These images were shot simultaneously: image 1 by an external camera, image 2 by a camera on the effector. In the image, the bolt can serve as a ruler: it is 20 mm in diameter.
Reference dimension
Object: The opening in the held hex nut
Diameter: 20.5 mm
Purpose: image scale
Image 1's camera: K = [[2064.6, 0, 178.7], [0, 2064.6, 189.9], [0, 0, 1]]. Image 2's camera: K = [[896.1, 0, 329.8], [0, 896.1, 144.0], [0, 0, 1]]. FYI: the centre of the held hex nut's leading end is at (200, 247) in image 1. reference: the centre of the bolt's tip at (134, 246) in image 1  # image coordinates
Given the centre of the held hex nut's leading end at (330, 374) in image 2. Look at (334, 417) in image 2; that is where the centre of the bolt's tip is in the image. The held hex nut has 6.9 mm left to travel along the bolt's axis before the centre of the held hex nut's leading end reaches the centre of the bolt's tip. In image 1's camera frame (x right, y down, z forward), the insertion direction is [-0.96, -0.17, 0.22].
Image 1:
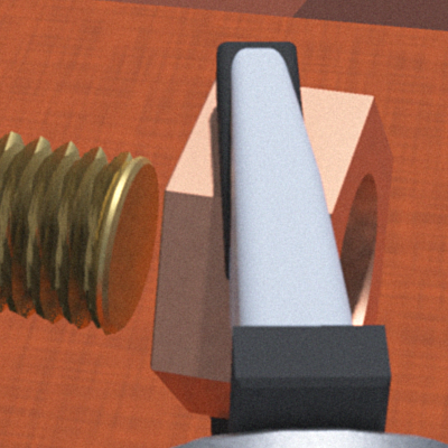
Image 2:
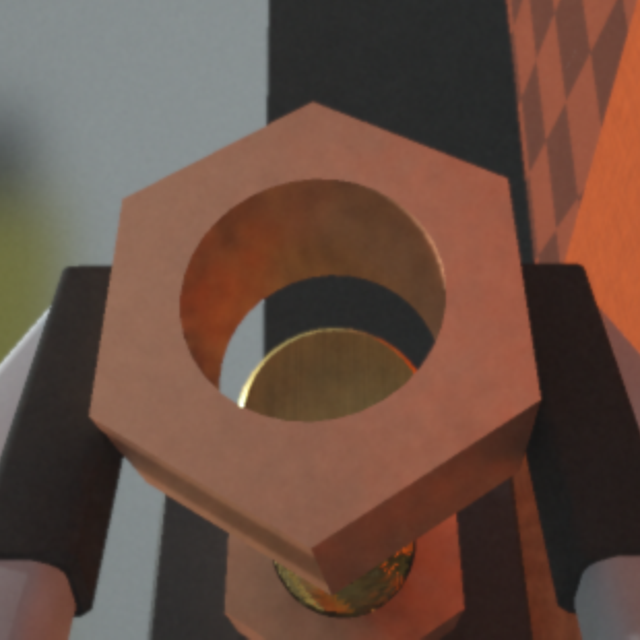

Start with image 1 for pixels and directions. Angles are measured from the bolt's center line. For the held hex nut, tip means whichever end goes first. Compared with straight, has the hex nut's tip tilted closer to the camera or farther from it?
Farther from the camera.

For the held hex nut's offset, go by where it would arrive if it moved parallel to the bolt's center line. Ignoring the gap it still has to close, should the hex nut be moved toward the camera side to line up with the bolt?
Yes

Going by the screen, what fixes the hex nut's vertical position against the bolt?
Bring it lower

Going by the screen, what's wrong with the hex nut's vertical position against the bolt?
It's high

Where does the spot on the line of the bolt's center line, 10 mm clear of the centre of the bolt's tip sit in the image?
(224, 263)

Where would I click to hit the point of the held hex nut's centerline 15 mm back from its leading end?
(337, 267)

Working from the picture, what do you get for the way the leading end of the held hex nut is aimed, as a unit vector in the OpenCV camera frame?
[-0.96, -0.14, 0.26]

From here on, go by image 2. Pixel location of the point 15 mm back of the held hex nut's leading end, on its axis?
(314, 301)

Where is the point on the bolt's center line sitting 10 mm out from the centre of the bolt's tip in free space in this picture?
(331, 377)

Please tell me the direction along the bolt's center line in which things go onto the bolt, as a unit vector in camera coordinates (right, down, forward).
[0.03, 0.59, 0.80]

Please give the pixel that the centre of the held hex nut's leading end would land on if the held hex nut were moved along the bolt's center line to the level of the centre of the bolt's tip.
(332, 401)

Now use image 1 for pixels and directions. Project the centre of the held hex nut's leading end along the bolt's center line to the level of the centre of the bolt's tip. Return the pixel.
(138, 235)

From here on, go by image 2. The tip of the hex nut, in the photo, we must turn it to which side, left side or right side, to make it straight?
left
